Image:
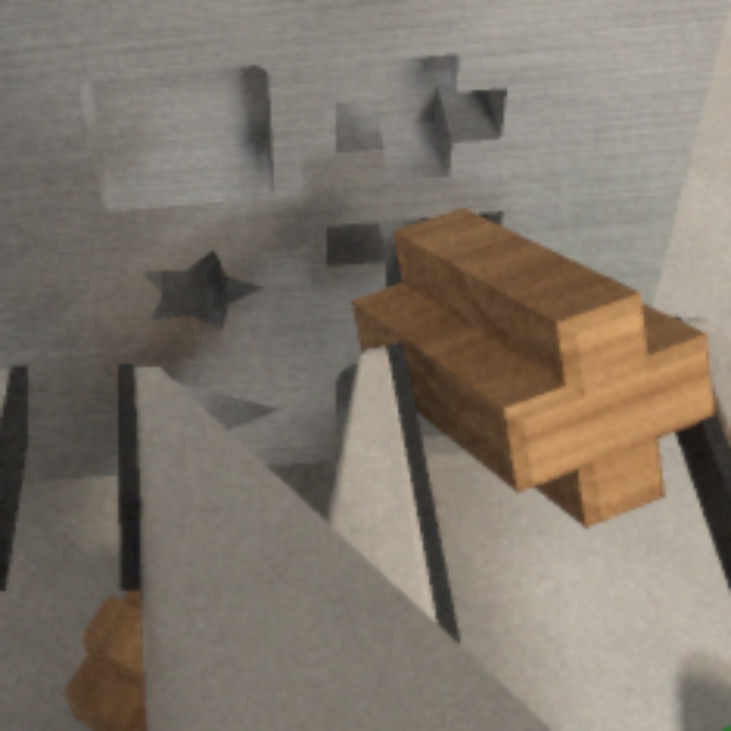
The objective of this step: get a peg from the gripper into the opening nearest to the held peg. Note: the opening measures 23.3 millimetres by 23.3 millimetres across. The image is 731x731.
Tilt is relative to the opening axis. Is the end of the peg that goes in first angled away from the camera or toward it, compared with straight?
away
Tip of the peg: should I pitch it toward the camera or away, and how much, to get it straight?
Toward, 25°
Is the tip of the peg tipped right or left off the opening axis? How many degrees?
25° left
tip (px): (438, 303)
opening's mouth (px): (419, 121)
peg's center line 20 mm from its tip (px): (529, 360)
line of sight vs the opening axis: 44°
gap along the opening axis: 32.2 mm
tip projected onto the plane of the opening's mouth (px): (398, 126)
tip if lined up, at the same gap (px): (461, 297)
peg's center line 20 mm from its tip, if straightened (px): (468, 439)
